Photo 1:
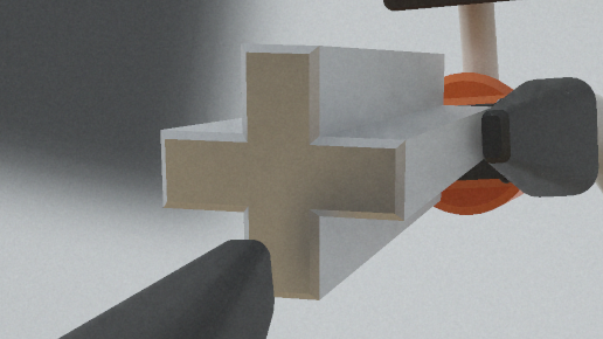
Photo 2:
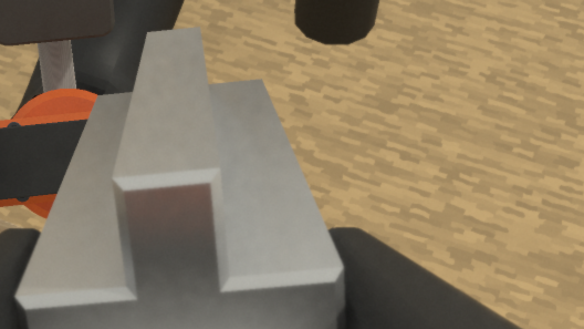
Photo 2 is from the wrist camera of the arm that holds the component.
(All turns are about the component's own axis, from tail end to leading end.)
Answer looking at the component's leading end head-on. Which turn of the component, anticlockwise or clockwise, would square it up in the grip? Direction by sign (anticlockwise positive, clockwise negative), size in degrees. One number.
+5

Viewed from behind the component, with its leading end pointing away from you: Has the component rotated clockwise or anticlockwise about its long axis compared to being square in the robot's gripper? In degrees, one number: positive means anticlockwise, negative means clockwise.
+5

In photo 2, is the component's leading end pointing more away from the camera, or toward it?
Away

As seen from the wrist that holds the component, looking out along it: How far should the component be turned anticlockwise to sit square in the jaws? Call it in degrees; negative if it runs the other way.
-5

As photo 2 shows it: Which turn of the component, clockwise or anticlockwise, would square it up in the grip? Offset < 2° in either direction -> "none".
Clockwise
